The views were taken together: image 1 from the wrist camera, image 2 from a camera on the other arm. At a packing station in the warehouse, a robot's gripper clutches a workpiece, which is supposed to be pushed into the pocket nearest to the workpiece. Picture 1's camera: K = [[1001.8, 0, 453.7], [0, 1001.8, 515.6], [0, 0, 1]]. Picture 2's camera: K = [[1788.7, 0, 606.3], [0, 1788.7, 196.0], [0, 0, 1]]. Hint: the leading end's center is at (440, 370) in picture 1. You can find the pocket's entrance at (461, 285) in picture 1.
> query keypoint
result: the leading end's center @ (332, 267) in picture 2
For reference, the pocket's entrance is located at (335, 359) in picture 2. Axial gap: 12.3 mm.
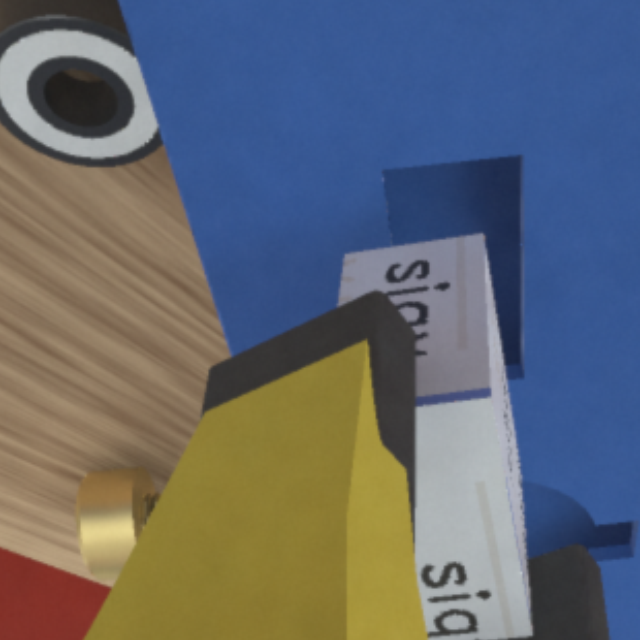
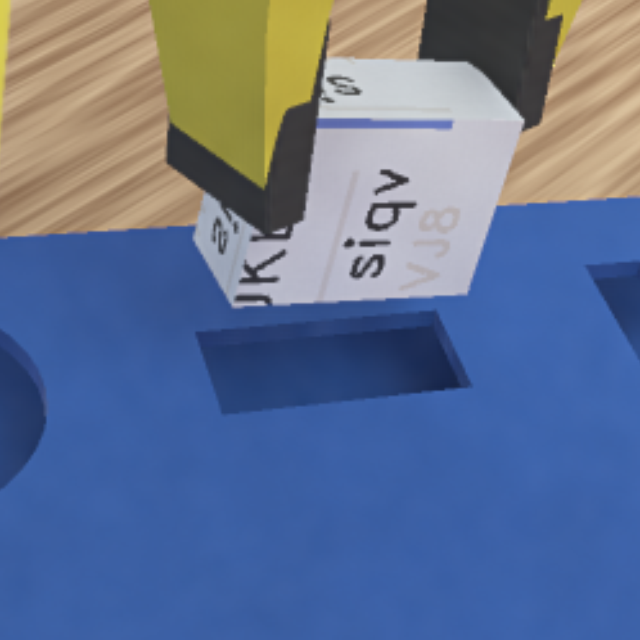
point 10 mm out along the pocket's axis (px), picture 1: (470, 344)
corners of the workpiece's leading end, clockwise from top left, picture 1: (344, 254), (483, 233), (520, 466), (406, 480)
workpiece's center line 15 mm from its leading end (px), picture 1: (439, 462)
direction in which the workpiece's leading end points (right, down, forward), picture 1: [0.00, -0.71, 0.70]
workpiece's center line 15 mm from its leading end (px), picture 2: (362, 163)
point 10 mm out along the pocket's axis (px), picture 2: (347, 299)
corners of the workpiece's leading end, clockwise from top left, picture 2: (193, 239), (420, 232), (466, 294), (232, 307)
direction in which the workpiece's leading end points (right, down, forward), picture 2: [-0.30, 0.84, 0.46]
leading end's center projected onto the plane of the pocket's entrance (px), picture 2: (318, 341)
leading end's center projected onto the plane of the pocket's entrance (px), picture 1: (431, 297)
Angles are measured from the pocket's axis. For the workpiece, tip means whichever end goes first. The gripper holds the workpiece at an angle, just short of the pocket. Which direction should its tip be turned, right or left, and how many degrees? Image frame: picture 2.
Right, 4.3 degrees
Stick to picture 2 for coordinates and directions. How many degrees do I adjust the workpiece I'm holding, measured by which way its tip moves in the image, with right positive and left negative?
4.3°
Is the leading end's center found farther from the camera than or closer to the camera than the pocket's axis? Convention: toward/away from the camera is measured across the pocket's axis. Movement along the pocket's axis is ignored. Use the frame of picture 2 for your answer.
farther
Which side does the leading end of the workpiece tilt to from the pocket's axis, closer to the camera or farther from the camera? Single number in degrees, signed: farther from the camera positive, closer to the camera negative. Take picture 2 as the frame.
-7.2
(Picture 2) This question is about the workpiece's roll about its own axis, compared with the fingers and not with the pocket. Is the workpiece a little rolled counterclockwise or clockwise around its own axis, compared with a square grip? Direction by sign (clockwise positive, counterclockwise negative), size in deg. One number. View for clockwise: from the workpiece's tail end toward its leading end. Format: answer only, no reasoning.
20.0
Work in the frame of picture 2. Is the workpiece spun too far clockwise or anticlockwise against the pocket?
anticlockwise
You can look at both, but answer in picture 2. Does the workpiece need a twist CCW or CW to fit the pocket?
It needs a 5.6° twist CW.
